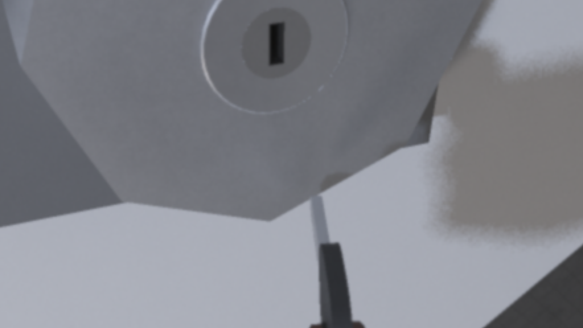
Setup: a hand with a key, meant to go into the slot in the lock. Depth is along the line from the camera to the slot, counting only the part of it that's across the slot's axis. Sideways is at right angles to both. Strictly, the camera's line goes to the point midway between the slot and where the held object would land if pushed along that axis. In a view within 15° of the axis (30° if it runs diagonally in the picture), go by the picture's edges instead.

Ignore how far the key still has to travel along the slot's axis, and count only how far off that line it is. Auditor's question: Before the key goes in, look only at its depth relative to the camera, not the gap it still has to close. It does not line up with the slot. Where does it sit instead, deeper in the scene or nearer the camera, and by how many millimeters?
Deeper in the scene, 32.5 mm

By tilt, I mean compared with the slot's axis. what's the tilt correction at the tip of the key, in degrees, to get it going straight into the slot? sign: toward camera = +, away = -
+10°

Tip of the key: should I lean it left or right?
Left.

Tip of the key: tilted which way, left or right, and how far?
12° to the right

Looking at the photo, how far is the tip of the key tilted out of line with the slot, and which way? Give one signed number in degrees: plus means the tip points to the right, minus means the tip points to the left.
12°
